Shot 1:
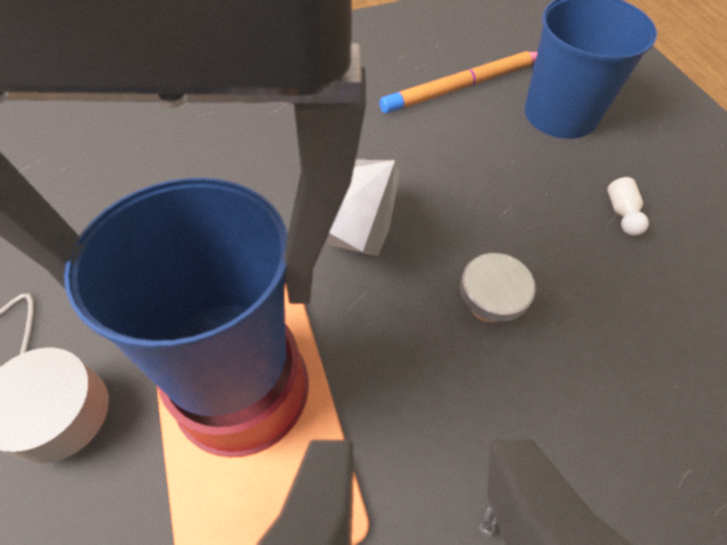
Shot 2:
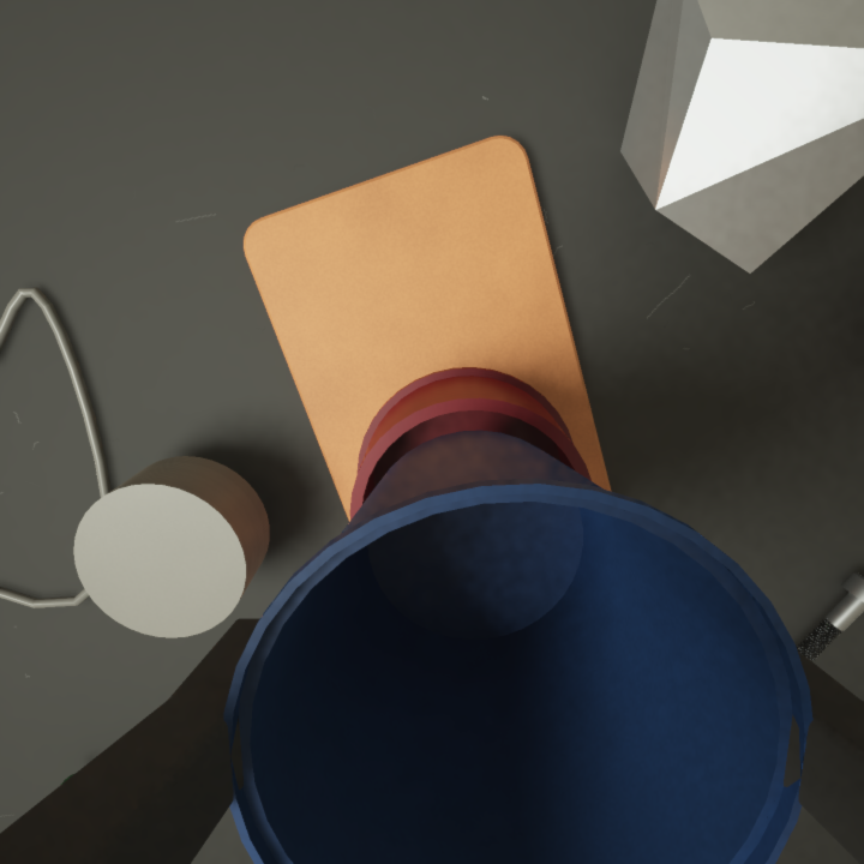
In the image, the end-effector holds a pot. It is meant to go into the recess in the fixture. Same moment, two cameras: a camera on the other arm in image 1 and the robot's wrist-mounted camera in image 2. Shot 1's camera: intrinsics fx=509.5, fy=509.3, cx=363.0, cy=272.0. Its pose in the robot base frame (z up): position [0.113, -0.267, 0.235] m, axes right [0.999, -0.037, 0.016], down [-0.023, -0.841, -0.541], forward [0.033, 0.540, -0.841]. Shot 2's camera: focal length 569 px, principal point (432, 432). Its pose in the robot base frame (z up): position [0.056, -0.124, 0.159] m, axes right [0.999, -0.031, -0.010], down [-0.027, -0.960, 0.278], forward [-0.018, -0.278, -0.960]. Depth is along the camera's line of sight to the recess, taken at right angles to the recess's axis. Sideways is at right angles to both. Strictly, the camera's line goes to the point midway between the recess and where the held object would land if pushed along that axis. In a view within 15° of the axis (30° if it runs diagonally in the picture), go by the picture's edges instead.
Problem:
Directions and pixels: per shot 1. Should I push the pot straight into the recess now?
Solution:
No. Swing the pot's tail end 3° to the left and 4° toward the viewer, pivoting on its leading end. Then guide it straight in.
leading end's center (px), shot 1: (223, 356)
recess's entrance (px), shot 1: (228, 363)
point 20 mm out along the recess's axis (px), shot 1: (218, 343)
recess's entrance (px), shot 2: (472, 517)
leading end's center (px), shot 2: (474, 539)
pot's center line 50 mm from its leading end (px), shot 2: (500, 678)
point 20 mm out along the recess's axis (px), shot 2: (478, 559)
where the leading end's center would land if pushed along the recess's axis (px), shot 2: (472, 521)
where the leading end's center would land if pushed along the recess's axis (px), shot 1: (228, 365)
